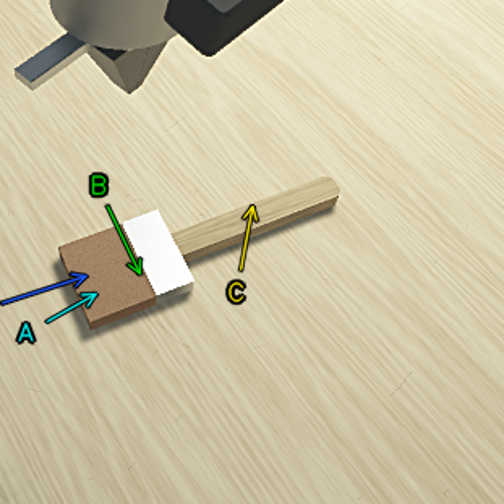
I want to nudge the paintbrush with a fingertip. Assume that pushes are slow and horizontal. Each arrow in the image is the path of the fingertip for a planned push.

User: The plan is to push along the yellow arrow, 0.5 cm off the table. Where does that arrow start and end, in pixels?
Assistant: From [240, 270] to [252, 206]

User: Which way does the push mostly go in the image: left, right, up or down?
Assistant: up

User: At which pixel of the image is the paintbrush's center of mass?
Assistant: [176, 248]

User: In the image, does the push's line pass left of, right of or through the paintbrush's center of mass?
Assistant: Right of it

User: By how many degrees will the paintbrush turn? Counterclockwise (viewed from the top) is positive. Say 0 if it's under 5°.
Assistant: 14
